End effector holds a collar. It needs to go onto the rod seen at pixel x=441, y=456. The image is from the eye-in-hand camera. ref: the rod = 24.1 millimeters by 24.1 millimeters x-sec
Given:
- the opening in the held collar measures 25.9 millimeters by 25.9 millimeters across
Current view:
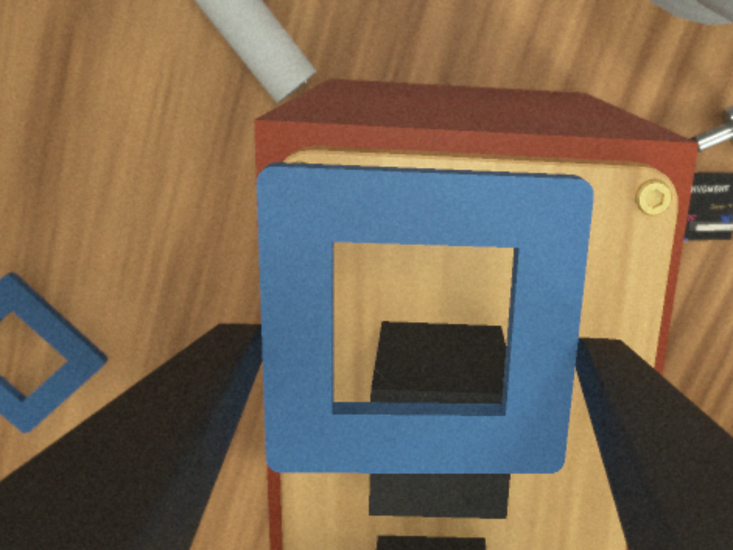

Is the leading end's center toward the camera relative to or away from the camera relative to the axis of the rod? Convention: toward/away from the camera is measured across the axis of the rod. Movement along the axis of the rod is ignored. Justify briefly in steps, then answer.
Leading end at (421,323), rod at (441,456)
Gap along the axis ≈ 7.5 mm
Pushed straight on, it lands at (422,307)
Its miss has a component of 149.1 px toward the camera
Scale that way ≈ 5.59 px/mm
Offset = 149.1 / 5.59 = 26.7 mm
Answer: Toward
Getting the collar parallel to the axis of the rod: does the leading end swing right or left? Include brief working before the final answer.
Leading end at (421,323)
10 mm back along its center line: (425,346)
If it were straight, that would be at (421,347)
The difference has a component of 3.8 px right
At about 7.26 px/mm, that's 3.8 / 7.26 = 0.5 mm
Its tail end leans asin(0.5 / 10) = 3° that way, so its leading end points left
Answer: Right
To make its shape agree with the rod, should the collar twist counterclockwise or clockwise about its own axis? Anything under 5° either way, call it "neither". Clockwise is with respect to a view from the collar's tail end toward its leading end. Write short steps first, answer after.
Across its leading end, its midline runs from (265,319) to (572,326)
Matched to the rod, that would run from (265,319) to (572,326)
So it's rolled about 0°
Answer: neither
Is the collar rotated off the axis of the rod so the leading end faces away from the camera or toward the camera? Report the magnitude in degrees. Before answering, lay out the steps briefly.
Leading end at (421,323)
10 mm back along its center line: (425,346)
If it were straight, that would be at (421,347)
The difference has a component of 1.0 px toward the camera
At about 6.76 px/mm, that's 1.0 / 6.76 = 0.1 mm
Its tail end leans asin(0.1 / 10) = 1° that way, so its leading end points away from the camera
Answer: Away, 1°
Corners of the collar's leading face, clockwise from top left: (260,161), (588,174), (557,460), (270,458)
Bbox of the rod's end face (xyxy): [368, 389, 517, 519]
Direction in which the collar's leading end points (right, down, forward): [-0.09, -0.36, 0.93]
